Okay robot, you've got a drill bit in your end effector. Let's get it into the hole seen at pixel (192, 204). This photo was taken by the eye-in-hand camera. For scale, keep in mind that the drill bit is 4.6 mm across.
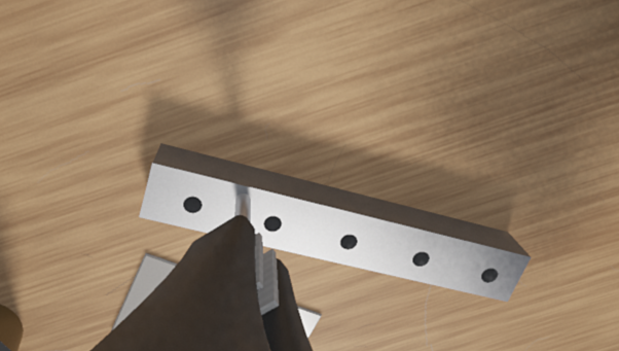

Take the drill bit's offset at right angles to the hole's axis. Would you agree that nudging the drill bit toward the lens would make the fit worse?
Yes
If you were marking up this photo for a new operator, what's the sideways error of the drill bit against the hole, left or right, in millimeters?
Right, 14.7 mm
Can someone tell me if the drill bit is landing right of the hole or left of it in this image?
It's landing right of it.
